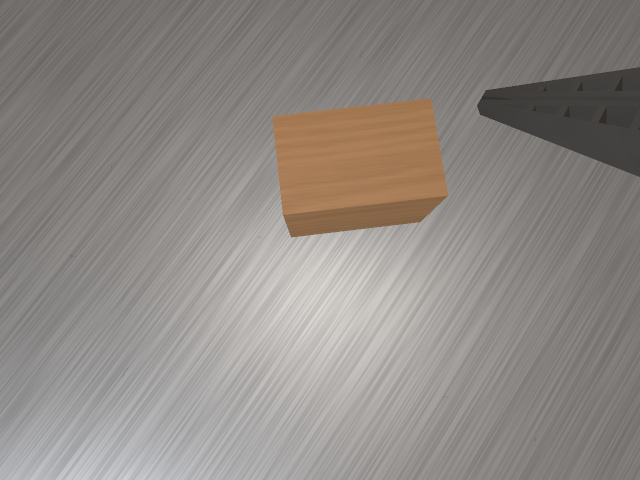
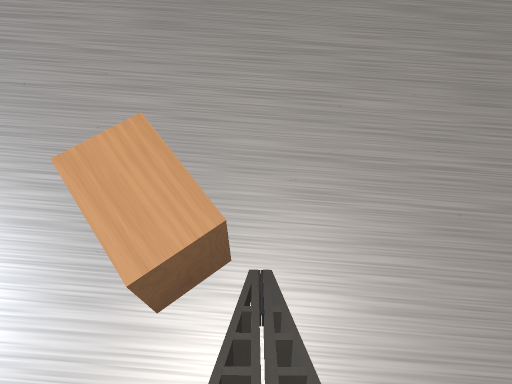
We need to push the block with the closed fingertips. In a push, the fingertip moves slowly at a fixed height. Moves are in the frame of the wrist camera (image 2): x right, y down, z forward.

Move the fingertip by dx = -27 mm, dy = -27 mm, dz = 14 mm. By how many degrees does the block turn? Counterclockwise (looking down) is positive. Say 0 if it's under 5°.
14

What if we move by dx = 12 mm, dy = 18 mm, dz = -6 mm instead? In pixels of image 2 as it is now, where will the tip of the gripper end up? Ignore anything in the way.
(297, 336)

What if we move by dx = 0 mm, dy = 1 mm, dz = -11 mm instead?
(260, 286)

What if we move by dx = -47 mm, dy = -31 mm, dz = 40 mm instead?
(153, 186)
